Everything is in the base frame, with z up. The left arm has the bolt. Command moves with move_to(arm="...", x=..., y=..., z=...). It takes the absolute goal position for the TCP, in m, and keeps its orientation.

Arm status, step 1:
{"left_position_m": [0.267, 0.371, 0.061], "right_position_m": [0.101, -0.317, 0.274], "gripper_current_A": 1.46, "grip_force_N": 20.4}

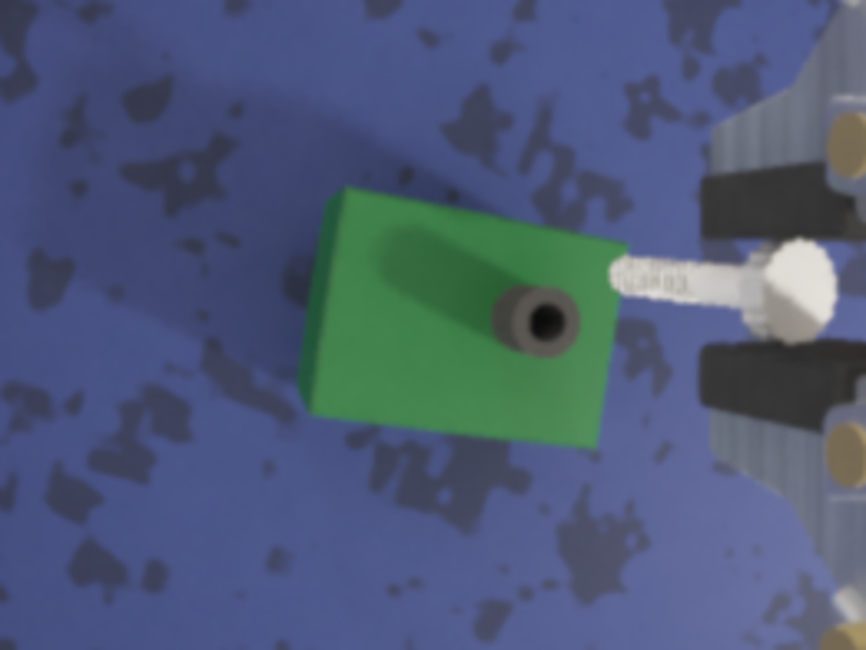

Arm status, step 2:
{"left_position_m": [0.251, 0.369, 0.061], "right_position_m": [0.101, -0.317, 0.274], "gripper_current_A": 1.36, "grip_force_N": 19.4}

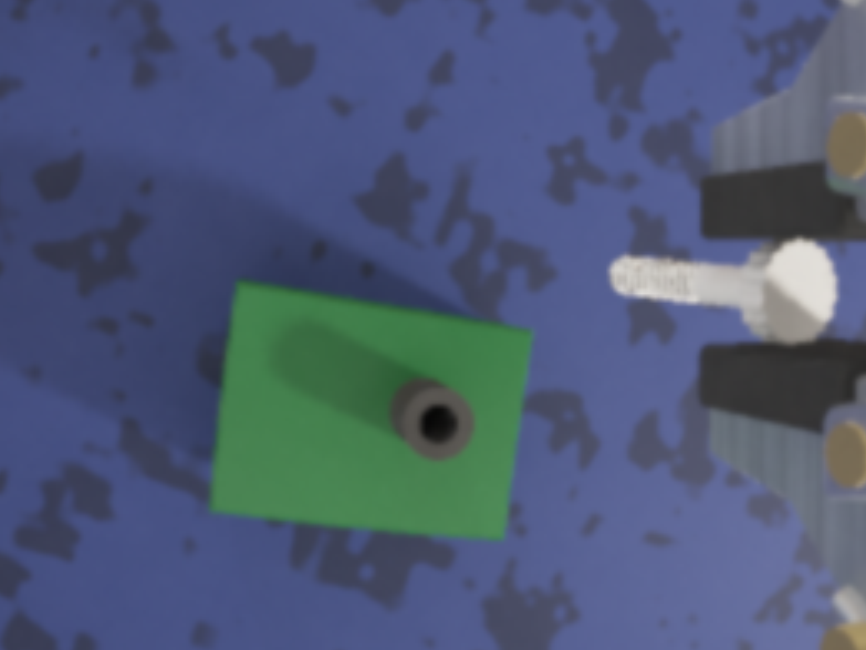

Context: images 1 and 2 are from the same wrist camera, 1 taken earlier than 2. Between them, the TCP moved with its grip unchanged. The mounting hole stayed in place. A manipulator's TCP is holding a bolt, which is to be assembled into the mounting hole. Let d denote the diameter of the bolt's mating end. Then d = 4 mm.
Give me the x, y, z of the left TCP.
[0.251, 0.369, 0.061]
